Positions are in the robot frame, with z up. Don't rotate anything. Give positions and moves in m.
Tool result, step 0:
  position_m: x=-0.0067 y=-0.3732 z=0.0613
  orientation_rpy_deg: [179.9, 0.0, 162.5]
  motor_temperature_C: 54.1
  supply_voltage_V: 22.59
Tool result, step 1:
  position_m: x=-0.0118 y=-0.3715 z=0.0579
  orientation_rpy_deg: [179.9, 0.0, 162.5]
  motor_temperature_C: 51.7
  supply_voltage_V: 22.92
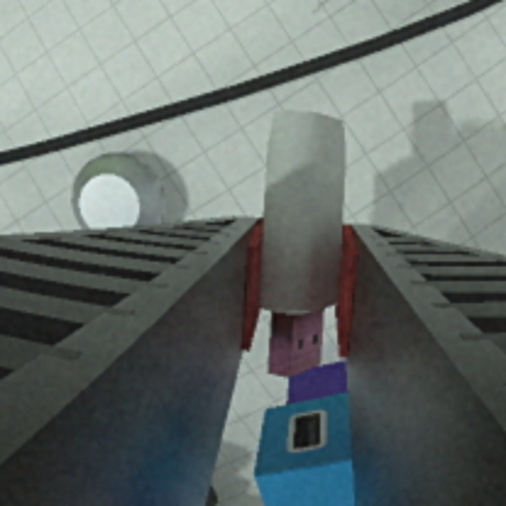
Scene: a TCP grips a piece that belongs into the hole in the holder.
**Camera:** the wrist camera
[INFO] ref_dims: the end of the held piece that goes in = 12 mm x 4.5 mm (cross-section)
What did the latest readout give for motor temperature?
51.7 C
